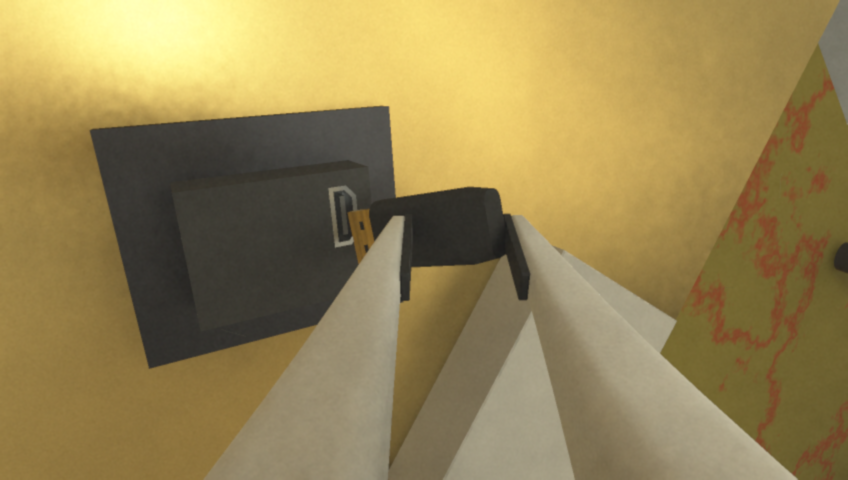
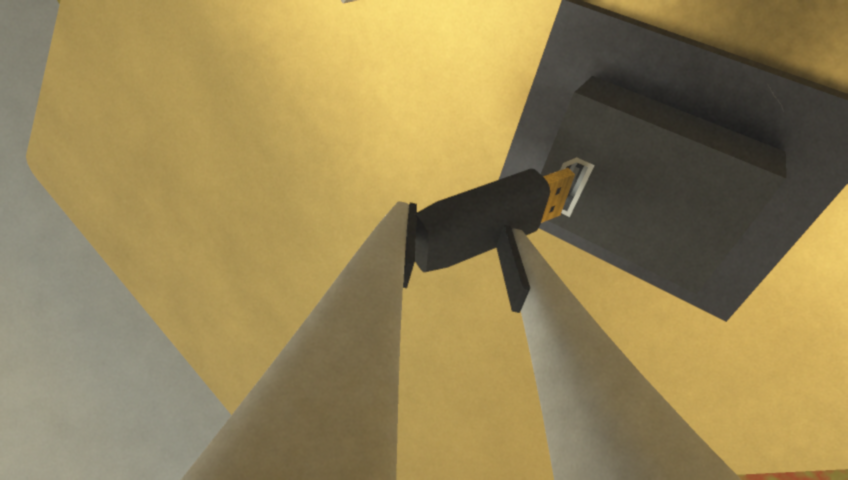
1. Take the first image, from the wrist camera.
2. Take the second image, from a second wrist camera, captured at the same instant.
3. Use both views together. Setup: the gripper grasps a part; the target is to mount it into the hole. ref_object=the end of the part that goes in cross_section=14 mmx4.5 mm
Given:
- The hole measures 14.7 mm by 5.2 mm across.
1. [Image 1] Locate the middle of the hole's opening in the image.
(344, 216)
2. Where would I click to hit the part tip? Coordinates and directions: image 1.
(358, 236)
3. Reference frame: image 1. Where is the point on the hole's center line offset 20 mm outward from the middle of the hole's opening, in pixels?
(371, 232)
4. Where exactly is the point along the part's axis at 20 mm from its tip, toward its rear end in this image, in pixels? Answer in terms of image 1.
(417, 230)
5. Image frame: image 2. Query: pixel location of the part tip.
(562, 189)
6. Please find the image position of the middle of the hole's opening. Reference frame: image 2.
(568, 186)
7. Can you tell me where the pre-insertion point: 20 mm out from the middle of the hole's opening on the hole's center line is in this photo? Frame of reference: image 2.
(544, 218)
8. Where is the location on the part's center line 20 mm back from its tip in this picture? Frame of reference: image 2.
(498, 214)
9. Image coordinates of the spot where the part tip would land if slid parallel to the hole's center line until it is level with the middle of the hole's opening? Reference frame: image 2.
(573, 175)
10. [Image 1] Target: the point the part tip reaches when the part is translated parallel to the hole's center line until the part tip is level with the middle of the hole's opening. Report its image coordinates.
(345, 228)
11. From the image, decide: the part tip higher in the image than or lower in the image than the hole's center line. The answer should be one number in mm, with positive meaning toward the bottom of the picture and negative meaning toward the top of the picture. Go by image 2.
-3.5
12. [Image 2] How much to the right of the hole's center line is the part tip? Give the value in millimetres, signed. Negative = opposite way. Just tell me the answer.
0.9
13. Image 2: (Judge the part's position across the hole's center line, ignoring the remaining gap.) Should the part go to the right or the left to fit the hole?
It should go to the left.
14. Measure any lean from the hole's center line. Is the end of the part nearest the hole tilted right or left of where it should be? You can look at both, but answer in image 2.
right
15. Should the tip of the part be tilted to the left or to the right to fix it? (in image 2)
The tip should be tilted to the left.
